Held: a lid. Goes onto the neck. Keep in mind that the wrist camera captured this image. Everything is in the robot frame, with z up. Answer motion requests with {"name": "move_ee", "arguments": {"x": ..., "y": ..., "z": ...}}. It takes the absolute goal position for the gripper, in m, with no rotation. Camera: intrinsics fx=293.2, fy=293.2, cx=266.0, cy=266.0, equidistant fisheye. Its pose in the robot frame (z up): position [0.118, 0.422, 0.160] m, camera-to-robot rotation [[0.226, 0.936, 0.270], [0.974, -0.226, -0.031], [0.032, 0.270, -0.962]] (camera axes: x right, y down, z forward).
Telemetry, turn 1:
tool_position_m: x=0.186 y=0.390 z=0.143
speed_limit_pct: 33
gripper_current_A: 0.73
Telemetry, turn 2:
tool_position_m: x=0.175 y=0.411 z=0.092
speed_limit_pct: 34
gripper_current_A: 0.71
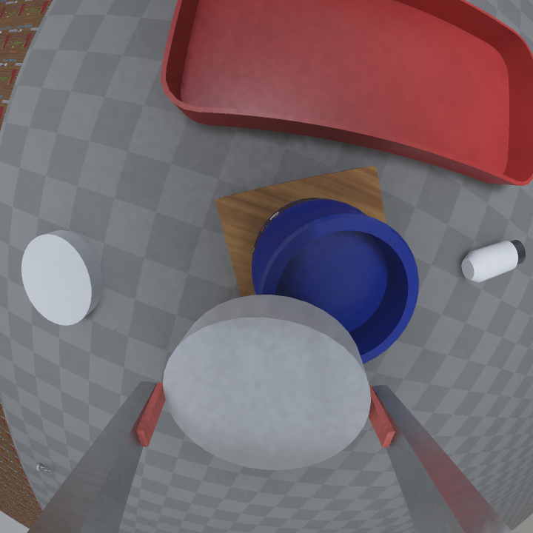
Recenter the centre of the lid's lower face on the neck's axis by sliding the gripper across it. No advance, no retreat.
{"name": "move_ee", "arguments": {"x": 0.156, "y": 0.440, "z": 0.092}}
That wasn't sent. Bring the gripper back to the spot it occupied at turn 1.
{"name": "move_ee", "arguments": {"x": 0.186, "y": 0.390, "z": 0.143}}
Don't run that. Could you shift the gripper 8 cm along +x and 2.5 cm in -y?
{"name": "move_ee", "arguments": {"x": 0.255, "y": 0.386, "z": 0.092}}
